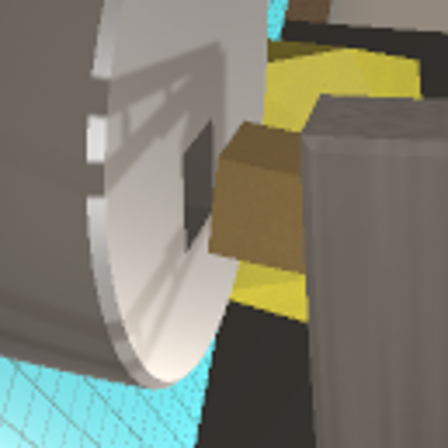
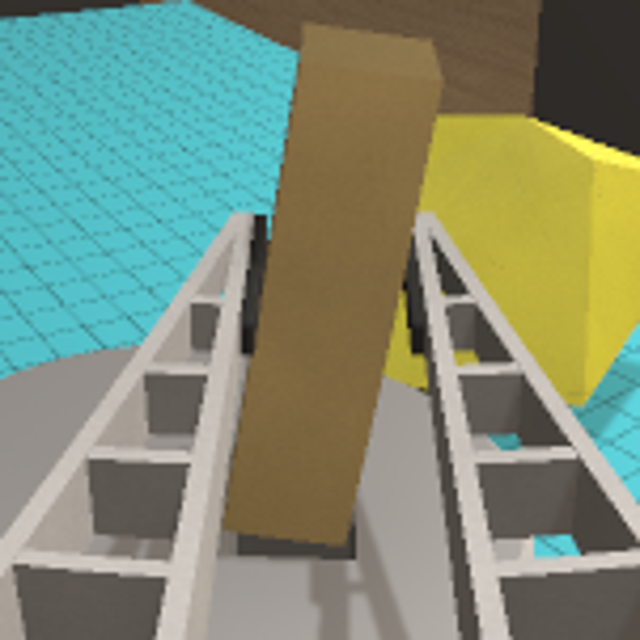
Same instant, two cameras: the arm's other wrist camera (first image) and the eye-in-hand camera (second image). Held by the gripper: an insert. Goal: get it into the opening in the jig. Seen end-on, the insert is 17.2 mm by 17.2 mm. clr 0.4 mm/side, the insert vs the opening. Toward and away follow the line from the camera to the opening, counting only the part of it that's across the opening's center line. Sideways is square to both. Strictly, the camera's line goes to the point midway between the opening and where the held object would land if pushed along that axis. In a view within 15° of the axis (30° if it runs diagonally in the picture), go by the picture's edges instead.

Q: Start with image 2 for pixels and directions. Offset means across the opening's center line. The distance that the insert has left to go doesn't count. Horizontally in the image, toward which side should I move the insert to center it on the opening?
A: The right.

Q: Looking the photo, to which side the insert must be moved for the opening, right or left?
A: Right

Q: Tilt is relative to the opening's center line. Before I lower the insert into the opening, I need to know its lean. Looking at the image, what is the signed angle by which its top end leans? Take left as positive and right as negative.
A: -6.6°

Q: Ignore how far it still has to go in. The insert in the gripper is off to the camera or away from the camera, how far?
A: To the camera, 1.9 mm.
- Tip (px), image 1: [225, 185]
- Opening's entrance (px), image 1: [199, 183]
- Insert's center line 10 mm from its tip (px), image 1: [285, 198]
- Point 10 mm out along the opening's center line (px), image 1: [257, 191]
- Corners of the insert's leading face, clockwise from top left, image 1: [243, 120], [233, 208], [207, 252], [217, 158]
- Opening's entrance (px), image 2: [294, 521]
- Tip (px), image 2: [285, 503]
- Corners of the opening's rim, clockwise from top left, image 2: [237, 484], [353, 488], [356, 559], [229, 554]
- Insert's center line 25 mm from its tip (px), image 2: [311, 370]
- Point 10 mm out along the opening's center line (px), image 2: [296, 471]
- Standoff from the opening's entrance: 5.1 mm
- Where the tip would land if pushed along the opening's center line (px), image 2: [284, 528]
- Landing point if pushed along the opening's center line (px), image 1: [195, 181]
